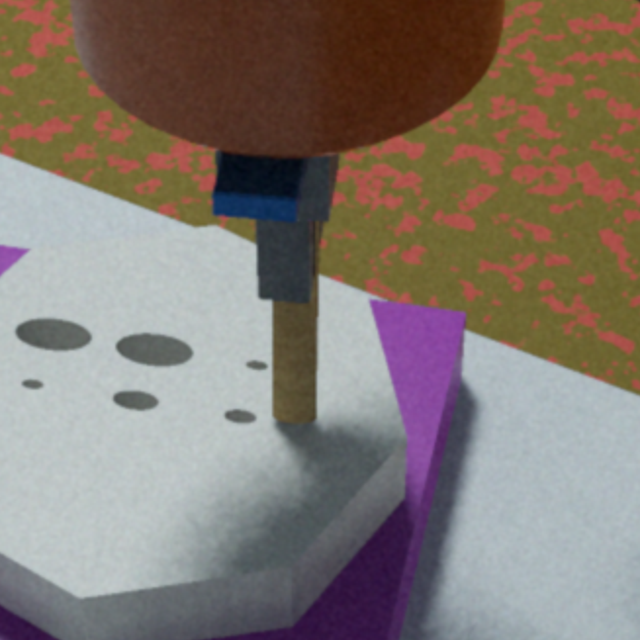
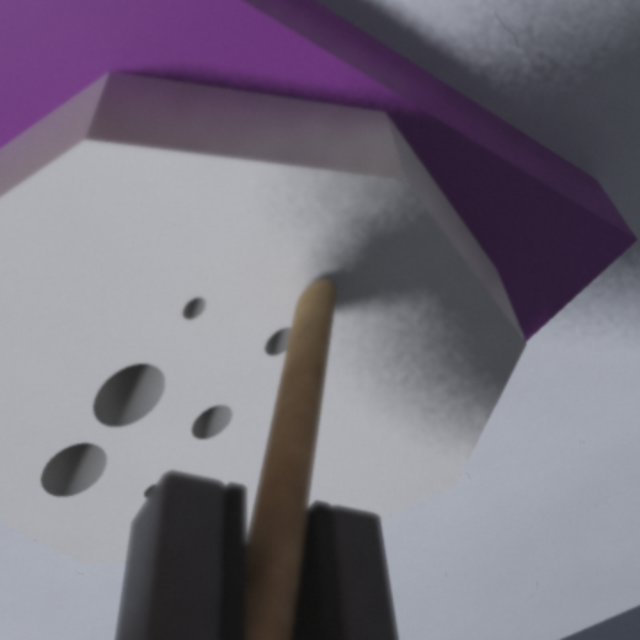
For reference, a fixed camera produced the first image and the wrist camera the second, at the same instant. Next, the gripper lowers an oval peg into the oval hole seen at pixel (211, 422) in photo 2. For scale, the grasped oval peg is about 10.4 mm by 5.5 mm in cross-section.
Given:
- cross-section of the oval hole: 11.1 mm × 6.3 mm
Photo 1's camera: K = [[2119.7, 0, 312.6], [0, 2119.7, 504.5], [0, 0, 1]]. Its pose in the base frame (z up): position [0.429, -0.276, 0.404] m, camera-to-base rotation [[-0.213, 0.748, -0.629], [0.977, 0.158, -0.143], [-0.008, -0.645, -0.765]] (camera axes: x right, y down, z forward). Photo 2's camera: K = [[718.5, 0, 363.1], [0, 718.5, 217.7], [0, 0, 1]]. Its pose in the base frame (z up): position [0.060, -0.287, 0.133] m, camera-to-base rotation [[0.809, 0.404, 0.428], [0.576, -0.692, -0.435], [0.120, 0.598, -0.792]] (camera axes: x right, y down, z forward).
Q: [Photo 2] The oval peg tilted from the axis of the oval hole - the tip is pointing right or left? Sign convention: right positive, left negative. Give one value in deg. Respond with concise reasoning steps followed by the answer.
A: Tip at (315, 301)
50 mm back along its center line: (265, 594)
If it were straight, that would be at (346, 614)
The difference has a component of 82.0 px left
At about 9.28 px/mm, that's 82.0 / 9.28 = 8.8 mm
Its rear end leans asin(8.8 / 50) = 10° that way, so its tip points right
Answer: 10
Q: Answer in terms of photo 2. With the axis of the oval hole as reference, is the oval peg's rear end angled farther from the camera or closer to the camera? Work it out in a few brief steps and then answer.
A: If it were straight, the oval peg would be seen about 44° from end-on
It's seen about 39° from end-on
Its rear end leans 44 - 39 = 5° closer to the camera, so its tip points farther from the camera
Answer: Closer
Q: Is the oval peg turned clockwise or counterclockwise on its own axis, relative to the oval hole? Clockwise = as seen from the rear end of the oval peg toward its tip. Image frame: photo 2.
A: Counterclockwise
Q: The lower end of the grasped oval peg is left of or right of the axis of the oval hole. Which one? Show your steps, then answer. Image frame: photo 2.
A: Tip at (315, 301), oval hole at (211, 422)
Gap along the axis ≈ 1.9 mm
Pushed straight in, it lands at (315, 293)
Its miss has a component of 103.7 px right
Scale that way ≈ 5.64 px/mm
Offset = 103.7 / 5.64 = 18.4 mm
Answer: Right
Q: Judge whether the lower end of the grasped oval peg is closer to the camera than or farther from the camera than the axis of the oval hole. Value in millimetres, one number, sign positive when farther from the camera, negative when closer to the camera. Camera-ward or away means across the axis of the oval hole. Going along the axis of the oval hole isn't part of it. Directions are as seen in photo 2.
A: -32.7
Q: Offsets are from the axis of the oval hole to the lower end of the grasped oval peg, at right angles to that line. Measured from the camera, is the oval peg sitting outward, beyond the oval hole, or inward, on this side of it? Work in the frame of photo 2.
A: Inward
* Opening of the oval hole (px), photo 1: (135, 400)
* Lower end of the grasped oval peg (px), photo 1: (294, 416)
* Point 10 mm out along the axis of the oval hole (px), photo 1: (132, 370)
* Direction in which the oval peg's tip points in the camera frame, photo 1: [-0.01, 0.78, 0.63]
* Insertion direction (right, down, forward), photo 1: [0.01, 0.64, 0.76]
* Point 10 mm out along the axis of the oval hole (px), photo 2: (209, 468)
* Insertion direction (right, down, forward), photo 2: [-0.12, -0.60, 0.79]
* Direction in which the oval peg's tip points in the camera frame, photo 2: [0.05, -0.52, 0.85]
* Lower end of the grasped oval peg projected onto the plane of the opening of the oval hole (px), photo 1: (294, 421)
